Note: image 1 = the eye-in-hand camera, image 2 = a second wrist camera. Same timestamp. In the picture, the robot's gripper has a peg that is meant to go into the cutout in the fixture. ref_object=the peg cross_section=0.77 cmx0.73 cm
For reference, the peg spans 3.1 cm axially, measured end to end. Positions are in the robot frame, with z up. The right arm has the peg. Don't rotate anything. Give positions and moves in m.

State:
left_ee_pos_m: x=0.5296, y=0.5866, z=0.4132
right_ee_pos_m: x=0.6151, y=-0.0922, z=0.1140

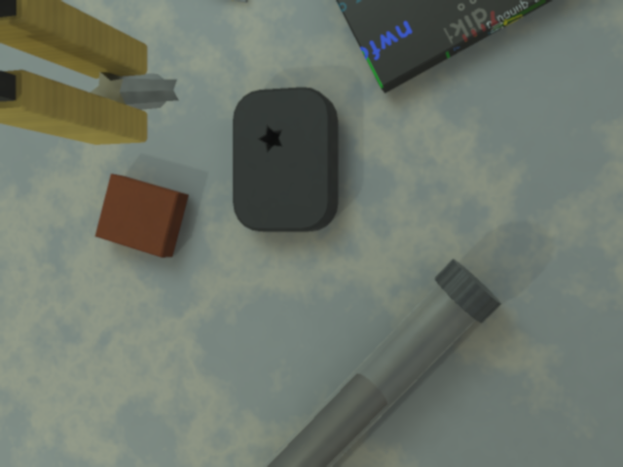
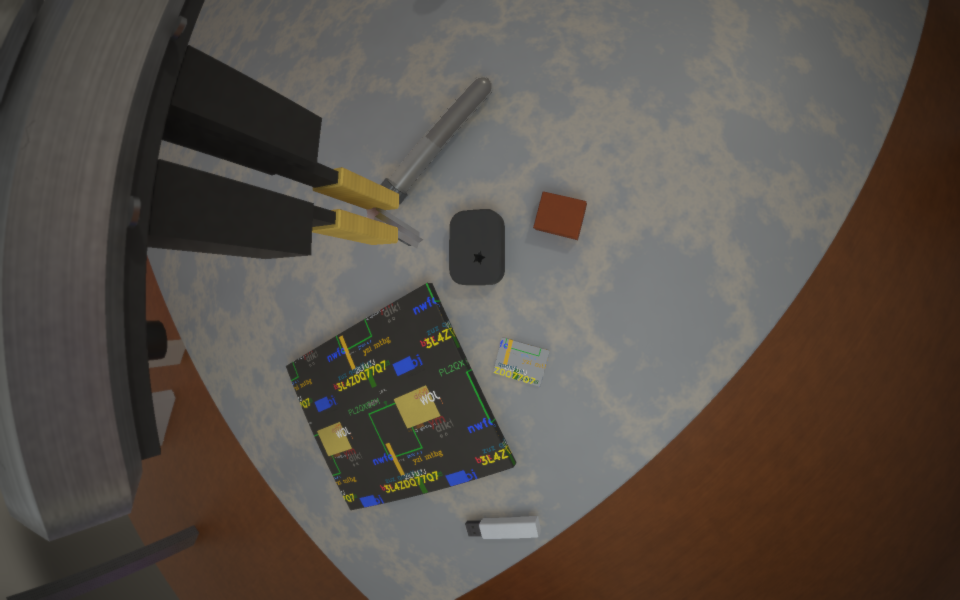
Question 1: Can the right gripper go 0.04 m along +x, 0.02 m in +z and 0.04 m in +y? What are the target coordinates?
x=0.6551, y=-0.0522, z=0.1340
